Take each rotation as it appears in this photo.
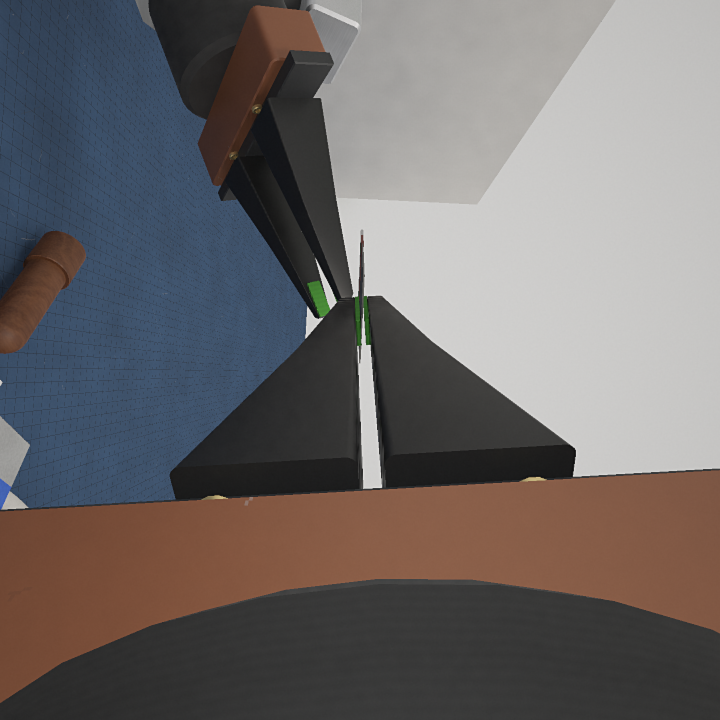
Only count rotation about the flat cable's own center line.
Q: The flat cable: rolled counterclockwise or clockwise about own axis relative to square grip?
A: Clockwise
